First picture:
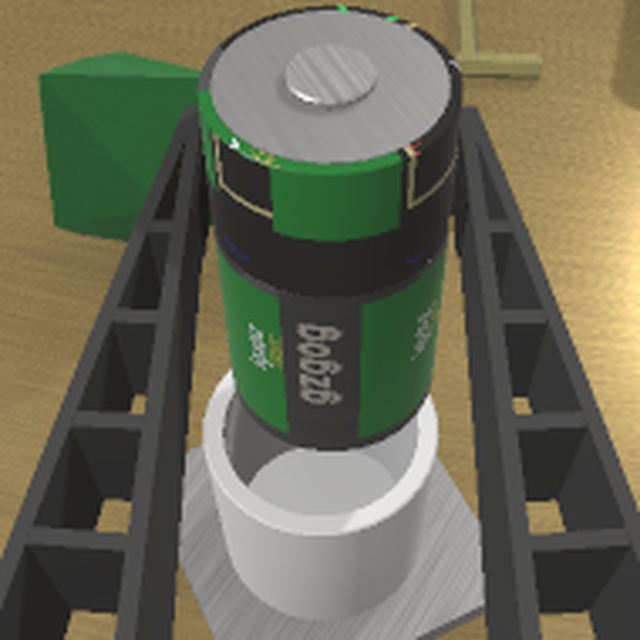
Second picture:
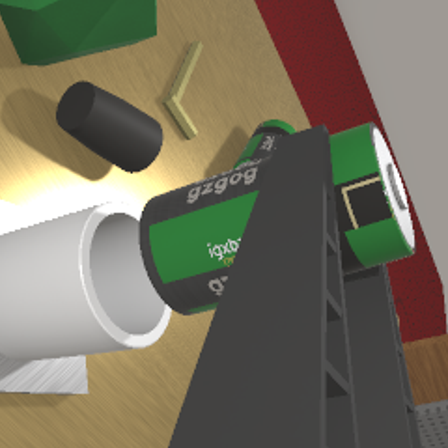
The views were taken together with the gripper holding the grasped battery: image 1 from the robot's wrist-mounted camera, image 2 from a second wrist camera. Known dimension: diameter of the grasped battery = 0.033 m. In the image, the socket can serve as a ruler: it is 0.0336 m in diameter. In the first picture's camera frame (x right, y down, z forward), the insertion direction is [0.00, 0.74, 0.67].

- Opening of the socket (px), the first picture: [320, 427]
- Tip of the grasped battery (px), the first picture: [332, 367]
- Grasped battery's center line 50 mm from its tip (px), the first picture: [330, 145]
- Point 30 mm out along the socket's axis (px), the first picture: [318, 332]
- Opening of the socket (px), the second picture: [131, 273]
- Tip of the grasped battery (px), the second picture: [174, 255]
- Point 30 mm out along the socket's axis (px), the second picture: [226, 251]
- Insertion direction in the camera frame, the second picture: [-0.93, 0.27, 0.24]
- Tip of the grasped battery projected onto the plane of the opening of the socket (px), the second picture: [139, 263]
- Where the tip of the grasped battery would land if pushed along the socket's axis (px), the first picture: [332, 403]
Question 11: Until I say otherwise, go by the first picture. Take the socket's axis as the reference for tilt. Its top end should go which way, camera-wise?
Toward the camera.
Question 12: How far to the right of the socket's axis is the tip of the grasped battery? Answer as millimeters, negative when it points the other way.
2
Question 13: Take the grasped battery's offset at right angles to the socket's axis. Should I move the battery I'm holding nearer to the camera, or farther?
I should move it nearer.
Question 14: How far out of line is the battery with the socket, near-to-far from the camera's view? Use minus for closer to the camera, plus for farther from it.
+5 mm
